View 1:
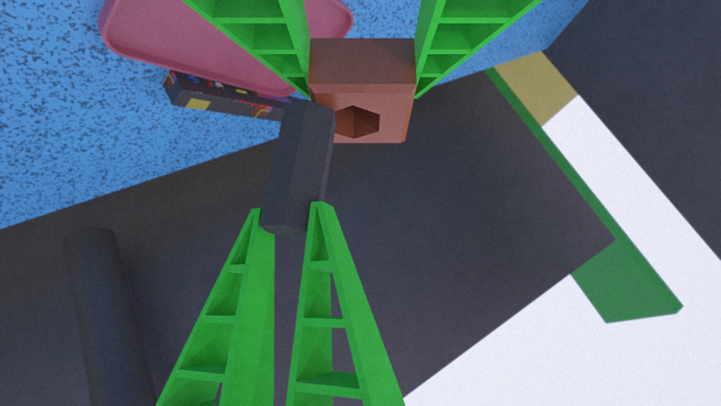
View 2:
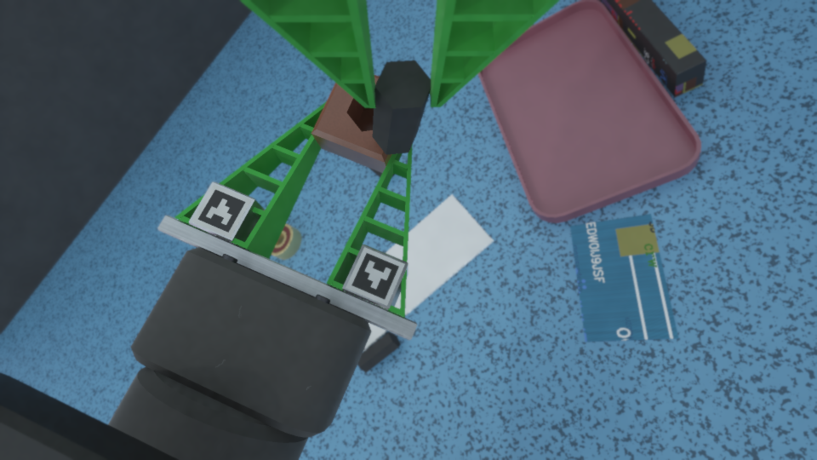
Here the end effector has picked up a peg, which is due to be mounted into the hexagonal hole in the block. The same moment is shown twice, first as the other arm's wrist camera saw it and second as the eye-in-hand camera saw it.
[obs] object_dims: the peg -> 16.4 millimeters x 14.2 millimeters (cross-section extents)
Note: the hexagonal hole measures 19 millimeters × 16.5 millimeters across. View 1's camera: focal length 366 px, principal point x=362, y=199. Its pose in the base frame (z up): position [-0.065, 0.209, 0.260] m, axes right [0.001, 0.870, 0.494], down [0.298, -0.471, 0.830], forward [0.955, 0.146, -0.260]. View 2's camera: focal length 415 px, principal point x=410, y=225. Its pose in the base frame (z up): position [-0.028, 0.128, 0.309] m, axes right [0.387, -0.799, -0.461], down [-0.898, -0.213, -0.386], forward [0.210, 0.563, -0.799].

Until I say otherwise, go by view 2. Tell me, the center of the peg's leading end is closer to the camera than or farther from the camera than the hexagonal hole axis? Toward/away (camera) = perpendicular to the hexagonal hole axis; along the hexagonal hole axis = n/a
Closer

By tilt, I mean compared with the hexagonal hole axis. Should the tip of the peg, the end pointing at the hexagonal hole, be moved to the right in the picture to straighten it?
Yes

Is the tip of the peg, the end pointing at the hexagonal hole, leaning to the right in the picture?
No

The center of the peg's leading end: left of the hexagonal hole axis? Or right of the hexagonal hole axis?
Right
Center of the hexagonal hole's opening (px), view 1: x=353, y=123
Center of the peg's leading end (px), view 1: x=311, y=114
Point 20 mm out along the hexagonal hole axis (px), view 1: x=352, y=181
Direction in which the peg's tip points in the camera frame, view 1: [0.12, -0.95, 0.30]
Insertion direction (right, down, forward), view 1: [0.00, -0.93, 0.36]
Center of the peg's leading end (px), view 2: x=394, y=135
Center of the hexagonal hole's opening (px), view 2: x=372, y=109
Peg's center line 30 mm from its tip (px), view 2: x=402, y=94
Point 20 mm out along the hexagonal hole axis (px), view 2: x=364, y=81
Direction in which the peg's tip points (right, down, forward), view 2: [-0.11, 0.18, 0.98]
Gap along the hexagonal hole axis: 1.3 mm
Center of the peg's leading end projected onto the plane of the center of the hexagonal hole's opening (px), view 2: x=395, y=136
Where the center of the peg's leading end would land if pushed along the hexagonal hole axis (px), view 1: x=311, y=110
